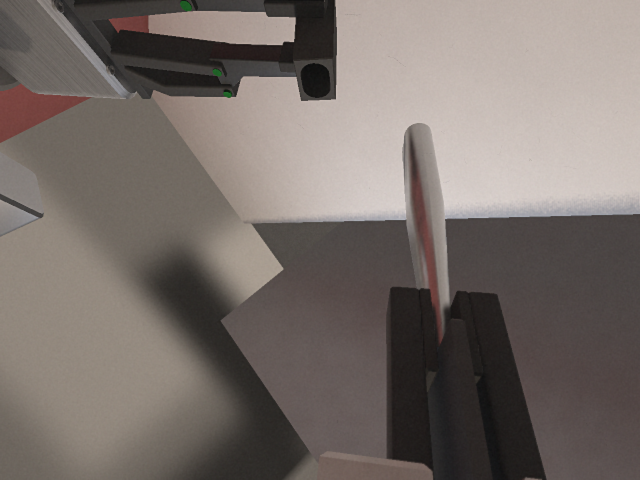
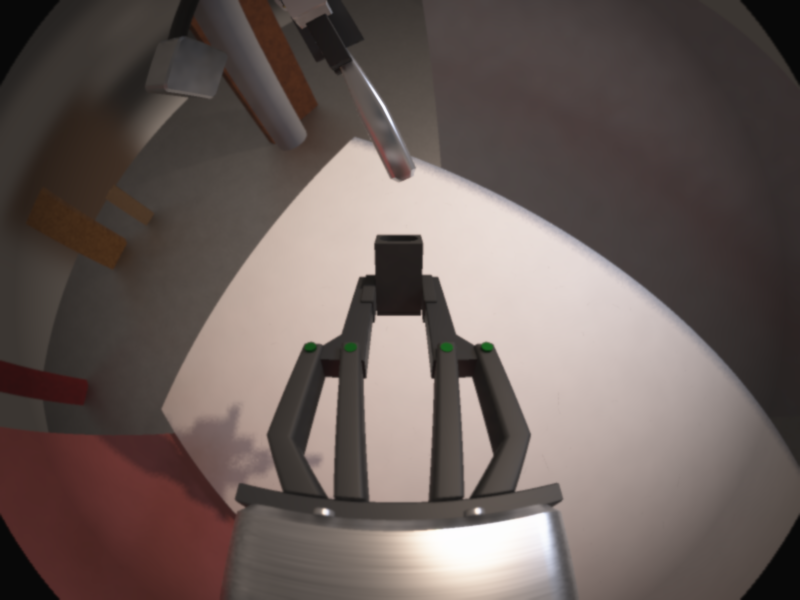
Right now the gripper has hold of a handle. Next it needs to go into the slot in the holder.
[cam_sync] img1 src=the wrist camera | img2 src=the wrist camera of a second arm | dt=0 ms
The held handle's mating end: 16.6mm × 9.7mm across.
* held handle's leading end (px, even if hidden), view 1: (415, 137)
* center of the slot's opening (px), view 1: (315, 81)
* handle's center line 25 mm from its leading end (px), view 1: (420, 176)
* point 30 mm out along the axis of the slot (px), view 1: (313, 144)
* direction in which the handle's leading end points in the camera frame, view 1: [0.13, -0.72, 0.68]
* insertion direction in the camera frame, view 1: [0.03, -0.95, 0.32]
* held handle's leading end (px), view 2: (405, 179)
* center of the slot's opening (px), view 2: (398, 238)
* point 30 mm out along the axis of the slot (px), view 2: (398, 174)
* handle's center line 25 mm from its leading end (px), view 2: (387, 141)
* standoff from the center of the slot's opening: 25.8 mm
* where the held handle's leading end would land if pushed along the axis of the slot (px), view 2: (405, 221)
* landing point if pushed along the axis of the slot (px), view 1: (411, 84)

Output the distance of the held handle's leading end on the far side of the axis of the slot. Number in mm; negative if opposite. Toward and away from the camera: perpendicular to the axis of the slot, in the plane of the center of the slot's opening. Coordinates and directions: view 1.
5.5

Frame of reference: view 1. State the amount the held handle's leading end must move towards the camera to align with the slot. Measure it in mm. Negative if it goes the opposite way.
5.5

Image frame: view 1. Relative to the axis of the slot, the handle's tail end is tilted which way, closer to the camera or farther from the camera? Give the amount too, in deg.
25° closer

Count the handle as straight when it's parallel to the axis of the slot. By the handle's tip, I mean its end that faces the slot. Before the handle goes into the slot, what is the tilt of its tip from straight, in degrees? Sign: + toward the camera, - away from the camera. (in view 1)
-25°

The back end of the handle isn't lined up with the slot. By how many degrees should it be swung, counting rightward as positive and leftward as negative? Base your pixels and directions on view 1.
+3°

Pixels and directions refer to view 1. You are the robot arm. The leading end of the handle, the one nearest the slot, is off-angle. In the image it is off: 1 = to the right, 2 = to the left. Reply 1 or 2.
1

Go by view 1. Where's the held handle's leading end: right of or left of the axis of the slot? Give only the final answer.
right

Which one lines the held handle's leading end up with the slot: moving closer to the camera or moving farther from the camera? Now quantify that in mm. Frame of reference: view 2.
39.1 mm closer

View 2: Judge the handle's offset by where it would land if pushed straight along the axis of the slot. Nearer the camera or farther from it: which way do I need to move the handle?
Nearer the camera.
